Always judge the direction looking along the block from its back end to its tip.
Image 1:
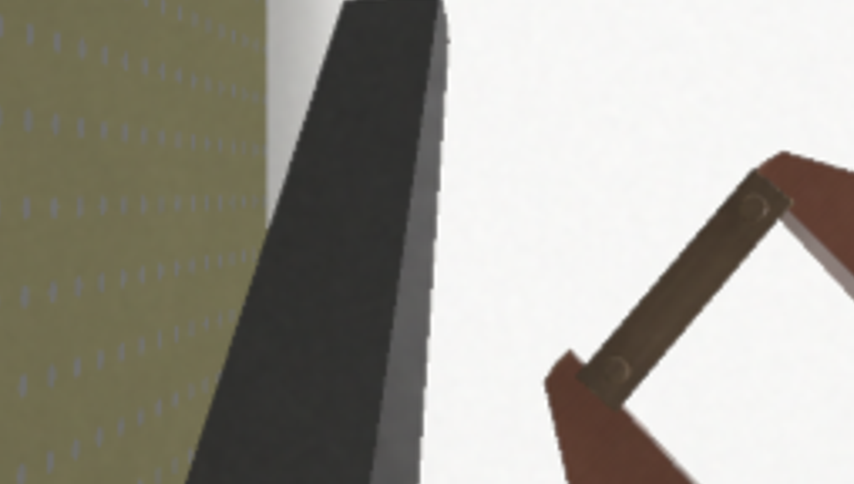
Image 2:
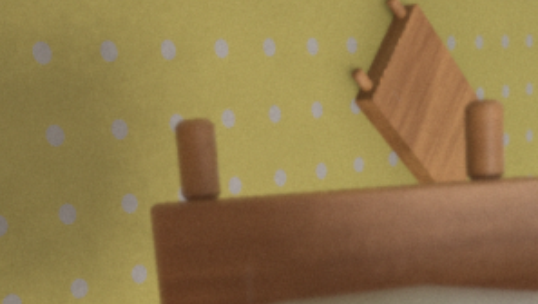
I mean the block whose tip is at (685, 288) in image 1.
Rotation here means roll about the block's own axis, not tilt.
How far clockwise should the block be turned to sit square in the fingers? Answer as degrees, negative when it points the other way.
-6
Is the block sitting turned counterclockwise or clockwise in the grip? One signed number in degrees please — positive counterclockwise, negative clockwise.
-6
